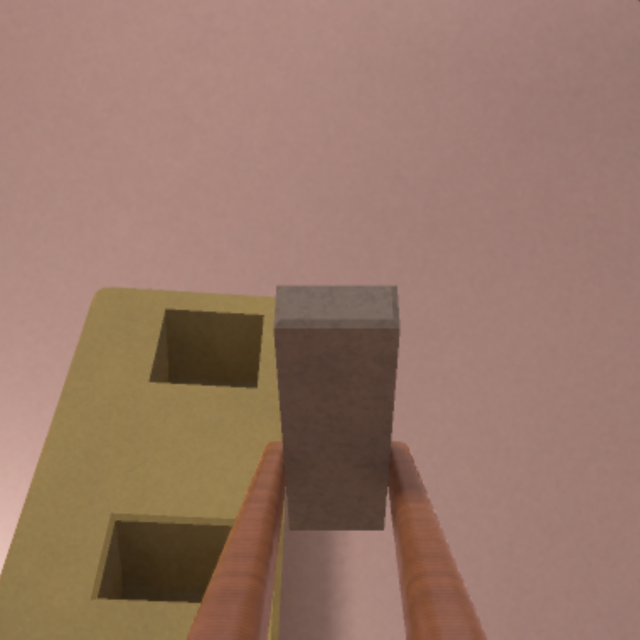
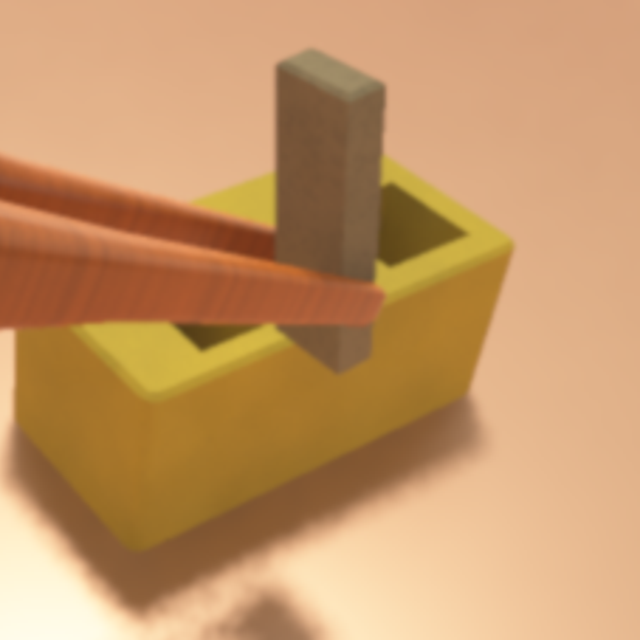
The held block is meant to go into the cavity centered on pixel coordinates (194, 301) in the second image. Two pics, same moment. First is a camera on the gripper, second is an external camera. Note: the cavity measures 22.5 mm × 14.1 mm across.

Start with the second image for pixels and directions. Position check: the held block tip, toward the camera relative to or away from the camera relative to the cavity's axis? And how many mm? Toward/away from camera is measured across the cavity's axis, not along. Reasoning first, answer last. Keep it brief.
The second image: bottom at [322, 346], cavity at [194, 301]
The first image: bottom at [336, 512], cavity at [175, 558]
Let g be the gap along the axis, d the offset away from the second image's camera, and s the offset to the right in the second image
s ≈ 23.1 mm
In the second image it looks -4.9 mm out along the axis: 0.79 g + 0.62 d - 0.04 s = -4.9
In the first image it looks 26.9 mm across the axis (right is positive): -0.55 d + 0.83 s = 26.9
Solving: g = 6.0 mm, d = -14.0 mm
Answer: 14.0 mm toward
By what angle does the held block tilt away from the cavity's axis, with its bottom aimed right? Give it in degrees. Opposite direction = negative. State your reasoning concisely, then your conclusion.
Bottom at [322, 346]
50 mm back along its center line: [329, 86]
If it were straight, that would be at [377, 87]
The difference has a component of 48.1 px left
At about 7.04 px/mm, that's 48.1 / 7.04 = 6.8 mm
Its top leans asin(6.8 / 50) = 8° that way, so its bottom points right
Answer: 8
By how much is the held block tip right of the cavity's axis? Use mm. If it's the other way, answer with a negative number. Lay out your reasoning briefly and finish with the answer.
Bottom at [322, 346], cavity at [194, 301]
Gap along the axis ≈ 5.8 mm
Pushed straight in, it lands at [316, 372]
Its miss has a component of 132.2 px right
Scale that way ≈ 5.73 px/mm
Offset = 132.2 / 5.73 = 23.1 mm
Answer: 23.1
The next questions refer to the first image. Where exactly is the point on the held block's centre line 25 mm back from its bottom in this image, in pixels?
[336, 428]
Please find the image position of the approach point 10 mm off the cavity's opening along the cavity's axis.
[173, 522]
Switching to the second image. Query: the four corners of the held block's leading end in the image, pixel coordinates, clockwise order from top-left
[282, 333], [306, 320], [363, 360], [338, 374]
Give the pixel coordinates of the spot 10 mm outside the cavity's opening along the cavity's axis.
[200, 257]
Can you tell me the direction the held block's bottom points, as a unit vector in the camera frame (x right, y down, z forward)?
[0.13, 0.78, 0.61]
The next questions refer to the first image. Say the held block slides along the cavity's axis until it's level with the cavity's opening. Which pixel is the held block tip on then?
[333, 532]
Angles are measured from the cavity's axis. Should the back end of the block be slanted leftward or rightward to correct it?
It should be slanted rightward.
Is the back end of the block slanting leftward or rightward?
It slants leftward.
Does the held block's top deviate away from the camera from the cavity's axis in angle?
No
